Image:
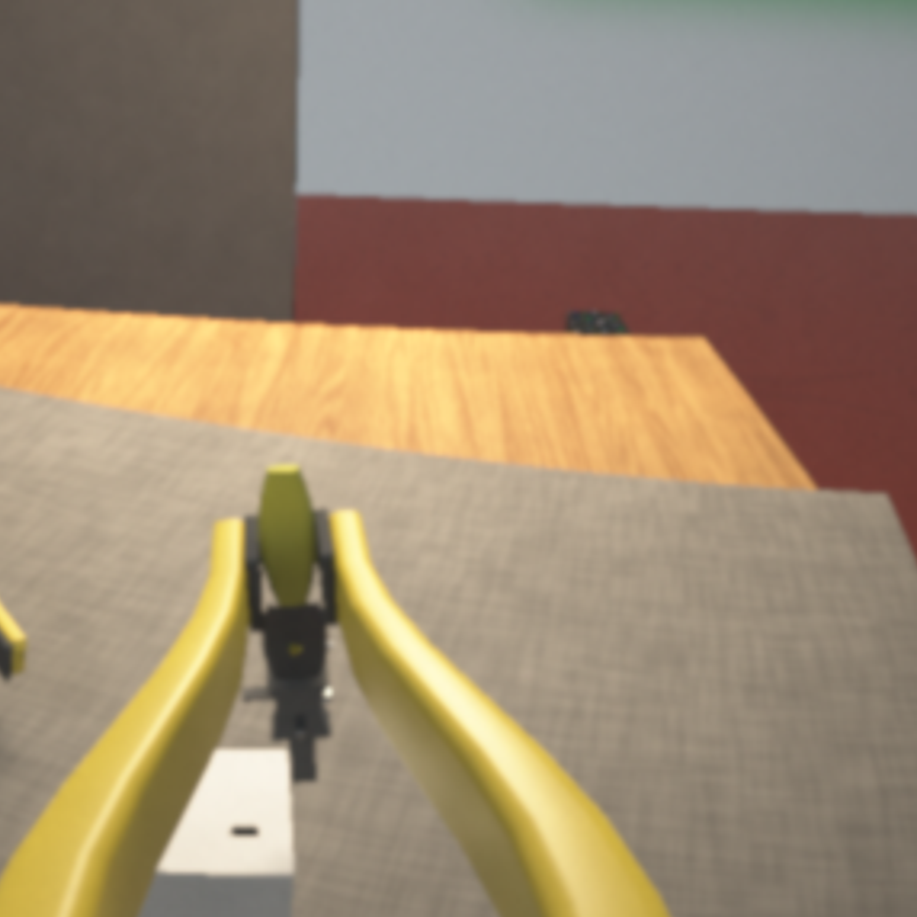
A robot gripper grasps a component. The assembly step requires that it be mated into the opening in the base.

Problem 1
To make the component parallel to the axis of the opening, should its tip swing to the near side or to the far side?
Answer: Near side
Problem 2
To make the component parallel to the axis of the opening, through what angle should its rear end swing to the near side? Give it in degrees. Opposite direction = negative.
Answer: -11
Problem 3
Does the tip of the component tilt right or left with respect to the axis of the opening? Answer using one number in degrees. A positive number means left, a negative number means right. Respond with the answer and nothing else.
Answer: -5
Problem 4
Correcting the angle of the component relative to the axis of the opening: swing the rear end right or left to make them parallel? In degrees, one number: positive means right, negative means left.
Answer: 5
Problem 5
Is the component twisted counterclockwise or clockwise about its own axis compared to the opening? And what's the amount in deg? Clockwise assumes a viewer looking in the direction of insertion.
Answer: Unclear from this view: probably between 19° clockwise and 38° counterclockwise. I'd look again from closer, or from another side.
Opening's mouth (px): (244, 830)
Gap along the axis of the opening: 11 mm
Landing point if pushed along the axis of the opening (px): (301, 834)
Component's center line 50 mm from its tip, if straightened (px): (313, 490)
